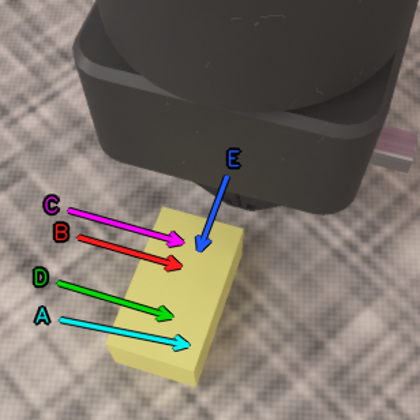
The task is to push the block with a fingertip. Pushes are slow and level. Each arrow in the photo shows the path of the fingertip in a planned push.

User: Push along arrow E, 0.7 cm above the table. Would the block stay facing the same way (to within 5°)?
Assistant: Yes
